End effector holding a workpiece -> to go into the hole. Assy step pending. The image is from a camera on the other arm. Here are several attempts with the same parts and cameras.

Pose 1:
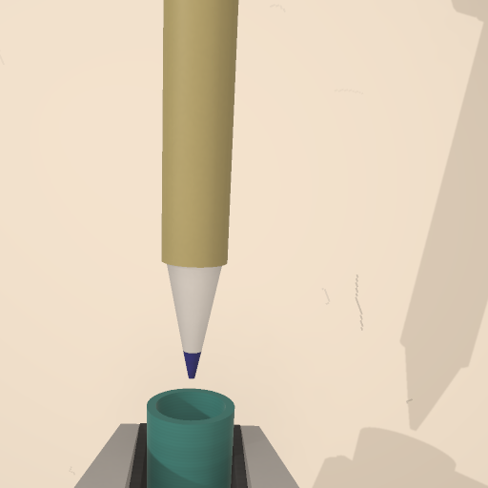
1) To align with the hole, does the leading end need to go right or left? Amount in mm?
0.0 mm
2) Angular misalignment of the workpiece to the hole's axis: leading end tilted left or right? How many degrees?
0 degrees
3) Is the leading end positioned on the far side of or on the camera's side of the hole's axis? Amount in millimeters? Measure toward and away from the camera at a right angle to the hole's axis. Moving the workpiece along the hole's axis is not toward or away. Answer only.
0.0 mm
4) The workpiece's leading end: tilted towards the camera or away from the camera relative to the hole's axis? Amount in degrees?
0 degrees
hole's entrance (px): x=190, y=405
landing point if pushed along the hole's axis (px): x=190, y=405

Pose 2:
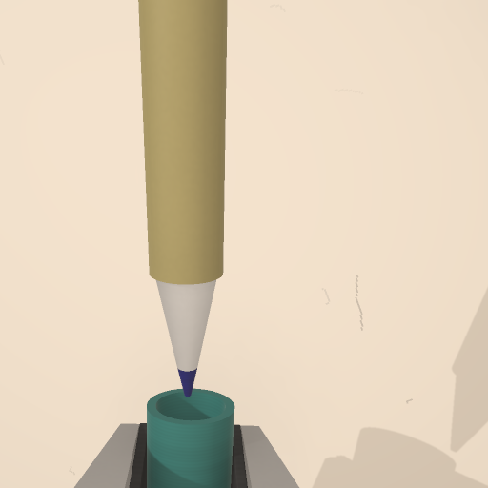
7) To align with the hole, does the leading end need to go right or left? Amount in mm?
right, 0.6 mm
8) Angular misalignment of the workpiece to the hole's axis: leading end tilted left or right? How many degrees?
right, 2 degrees
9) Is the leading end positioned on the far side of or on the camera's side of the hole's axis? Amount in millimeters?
camera's side, 8.2 mm
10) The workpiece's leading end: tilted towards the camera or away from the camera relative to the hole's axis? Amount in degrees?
away, 7 degrees
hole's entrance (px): x=190, y=405
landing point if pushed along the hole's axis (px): x=187, y=426

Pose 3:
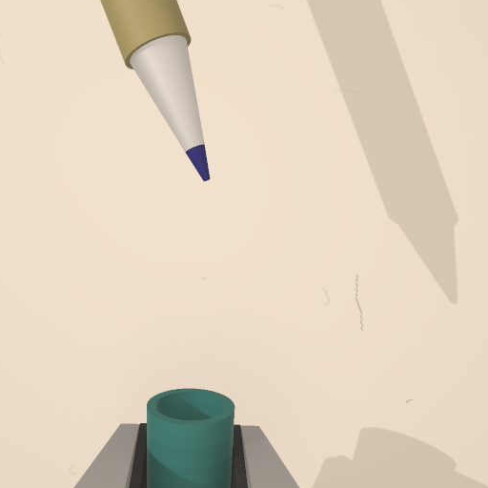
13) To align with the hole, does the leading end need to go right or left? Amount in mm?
left, 1.6 mm
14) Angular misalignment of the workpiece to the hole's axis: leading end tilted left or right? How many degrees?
right, 23 degrees
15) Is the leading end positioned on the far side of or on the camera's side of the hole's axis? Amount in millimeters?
0.0 mm
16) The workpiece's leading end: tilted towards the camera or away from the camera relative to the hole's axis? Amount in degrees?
towards, 12 degrees
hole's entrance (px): x=190, y=405
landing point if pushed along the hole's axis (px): x=200, y=405

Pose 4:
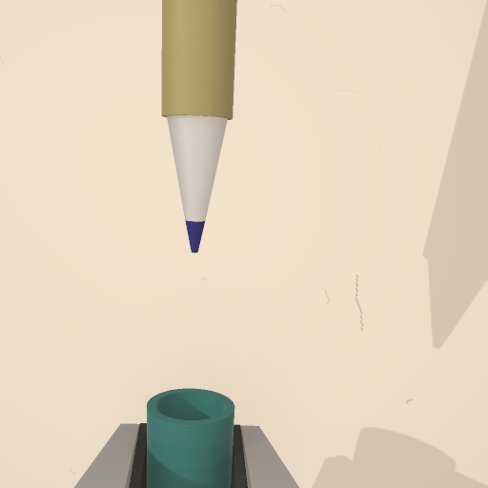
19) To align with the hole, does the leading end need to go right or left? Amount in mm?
0.0 mm
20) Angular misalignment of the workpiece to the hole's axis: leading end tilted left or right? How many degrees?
0 degrees
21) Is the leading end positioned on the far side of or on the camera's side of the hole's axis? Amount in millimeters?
camera's side, 0.1 mm
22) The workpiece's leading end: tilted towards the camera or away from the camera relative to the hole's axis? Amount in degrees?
0 degrees
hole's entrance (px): x=190, y=405
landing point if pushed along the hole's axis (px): x=190, y=405

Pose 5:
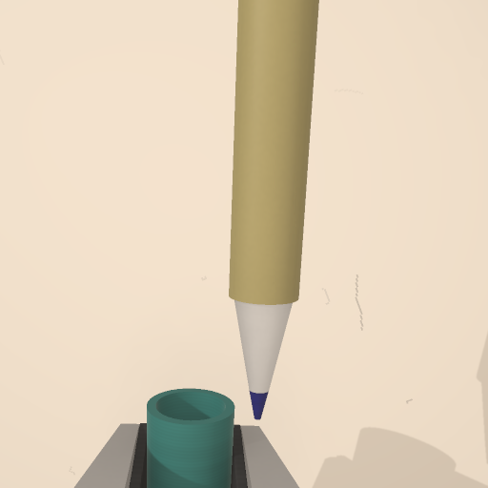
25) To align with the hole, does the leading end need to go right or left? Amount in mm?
left, 11.3 mm
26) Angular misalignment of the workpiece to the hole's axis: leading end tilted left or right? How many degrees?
right, 1 degree
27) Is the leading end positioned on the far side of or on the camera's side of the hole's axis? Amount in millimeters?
camera's side, 7.3 mm
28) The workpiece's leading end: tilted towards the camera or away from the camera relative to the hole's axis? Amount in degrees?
towards, 1 degree
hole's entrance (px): x=190, y=405
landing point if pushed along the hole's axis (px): x=257, y=426
